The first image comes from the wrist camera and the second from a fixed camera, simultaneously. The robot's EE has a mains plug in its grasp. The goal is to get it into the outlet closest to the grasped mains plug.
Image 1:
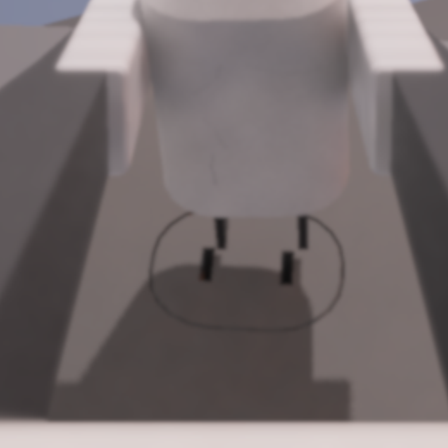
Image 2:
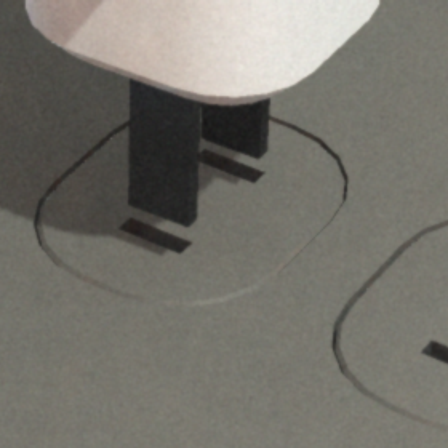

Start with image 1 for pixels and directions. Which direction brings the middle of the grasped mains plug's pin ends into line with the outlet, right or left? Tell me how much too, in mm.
2.6 mm left
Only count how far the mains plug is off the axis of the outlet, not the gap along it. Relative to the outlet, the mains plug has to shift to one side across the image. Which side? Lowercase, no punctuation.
left
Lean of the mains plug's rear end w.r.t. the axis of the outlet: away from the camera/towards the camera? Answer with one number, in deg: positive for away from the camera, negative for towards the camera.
0
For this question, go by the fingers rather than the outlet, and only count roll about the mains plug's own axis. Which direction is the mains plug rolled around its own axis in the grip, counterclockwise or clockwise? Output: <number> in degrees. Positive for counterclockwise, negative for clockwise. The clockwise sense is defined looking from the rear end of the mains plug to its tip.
-2
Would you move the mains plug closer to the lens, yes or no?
Yes
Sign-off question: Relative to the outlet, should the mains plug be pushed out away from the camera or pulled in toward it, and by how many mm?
In toward the camera, 2.0 mm
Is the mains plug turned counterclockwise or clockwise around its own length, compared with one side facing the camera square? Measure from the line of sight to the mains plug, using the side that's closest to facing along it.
Clockwise
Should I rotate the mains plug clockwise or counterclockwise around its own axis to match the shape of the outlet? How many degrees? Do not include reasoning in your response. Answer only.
2° clockwise
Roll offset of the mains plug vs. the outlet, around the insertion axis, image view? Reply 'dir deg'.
ccw 2
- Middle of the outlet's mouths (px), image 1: (247, 265)
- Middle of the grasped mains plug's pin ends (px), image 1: (263, 235)
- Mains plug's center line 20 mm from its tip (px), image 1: (256, 144)
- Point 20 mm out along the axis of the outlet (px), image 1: (245, 177)
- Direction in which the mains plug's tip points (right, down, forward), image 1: [0.05, 0.82, 0.58]
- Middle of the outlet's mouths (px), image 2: (192, 200)
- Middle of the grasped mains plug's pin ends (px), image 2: (198, 181)
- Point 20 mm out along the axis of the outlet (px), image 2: (193, 20)
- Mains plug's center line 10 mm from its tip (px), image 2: (201, 88)
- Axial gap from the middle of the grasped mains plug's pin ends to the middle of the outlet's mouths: 4.7 mm
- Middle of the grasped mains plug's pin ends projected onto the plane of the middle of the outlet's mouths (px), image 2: (198, 221)
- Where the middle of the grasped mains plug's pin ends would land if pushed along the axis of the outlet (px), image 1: (263, 255)
